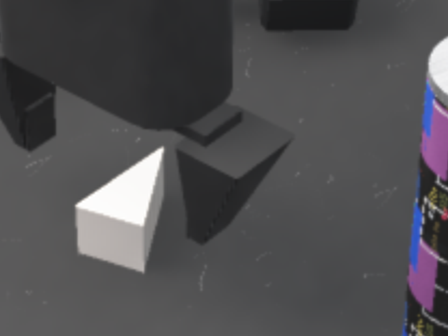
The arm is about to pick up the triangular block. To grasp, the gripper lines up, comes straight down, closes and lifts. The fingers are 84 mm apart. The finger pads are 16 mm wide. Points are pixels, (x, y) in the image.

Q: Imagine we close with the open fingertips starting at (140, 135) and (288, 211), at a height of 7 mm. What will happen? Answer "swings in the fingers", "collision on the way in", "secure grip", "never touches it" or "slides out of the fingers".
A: never touches it
